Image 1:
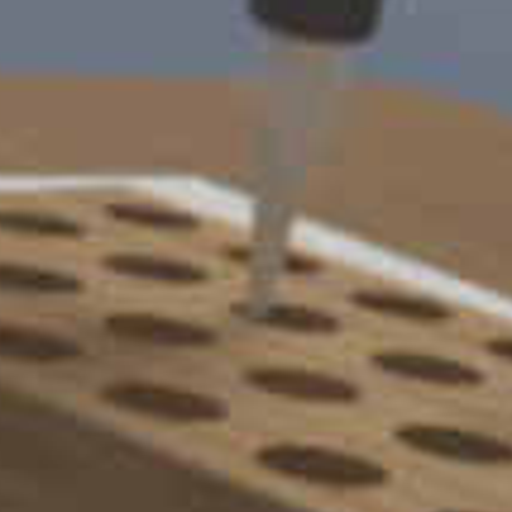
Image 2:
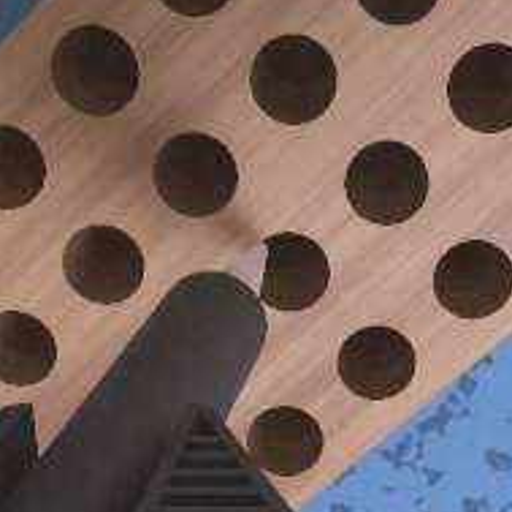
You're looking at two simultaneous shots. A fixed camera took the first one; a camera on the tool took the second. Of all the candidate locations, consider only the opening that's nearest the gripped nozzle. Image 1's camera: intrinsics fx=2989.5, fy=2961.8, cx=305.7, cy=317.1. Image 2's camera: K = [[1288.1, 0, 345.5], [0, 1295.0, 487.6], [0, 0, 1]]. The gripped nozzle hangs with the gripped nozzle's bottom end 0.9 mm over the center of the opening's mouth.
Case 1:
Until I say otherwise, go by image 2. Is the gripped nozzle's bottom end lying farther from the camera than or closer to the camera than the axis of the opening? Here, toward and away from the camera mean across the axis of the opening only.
Closer

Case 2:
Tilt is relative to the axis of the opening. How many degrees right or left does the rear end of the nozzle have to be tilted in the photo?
7° right.

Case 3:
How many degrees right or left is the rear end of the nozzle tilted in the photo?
7° left.
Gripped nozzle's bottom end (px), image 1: x=255, y=314
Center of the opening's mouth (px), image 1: x=286, y=317
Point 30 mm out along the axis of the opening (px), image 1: x=326, y=84
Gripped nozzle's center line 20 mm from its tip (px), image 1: x=284, y=163
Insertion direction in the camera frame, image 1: [-0.17, 0.96, 0.23]
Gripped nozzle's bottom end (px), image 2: x=260, y=249
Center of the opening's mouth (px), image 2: x=289, y=272
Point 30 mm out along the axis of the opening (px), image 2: x=281, y=331
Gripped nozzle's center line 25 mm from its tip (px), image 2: x=232, y=294
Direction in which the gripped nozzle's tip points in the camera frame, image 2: [0.12, -0.45, 0.89]
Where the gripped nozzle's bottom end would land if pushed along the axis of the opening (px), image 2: x=261, y=247
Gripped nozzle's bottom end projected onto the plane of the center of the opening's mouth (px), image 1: x=254, y=321

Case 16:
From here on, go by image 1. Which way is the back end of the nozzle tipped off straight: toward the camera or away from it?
The back end is tipped toward the camera.

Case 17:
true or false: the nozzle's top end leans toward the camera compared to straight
true

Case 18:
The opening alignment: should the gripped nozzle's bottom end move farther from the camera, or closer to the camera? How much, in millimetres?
5.3 mm farther

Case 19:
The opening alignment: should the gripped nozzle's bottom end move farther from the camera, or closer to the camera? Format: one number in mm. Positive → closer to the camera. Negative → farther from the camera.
-5.3
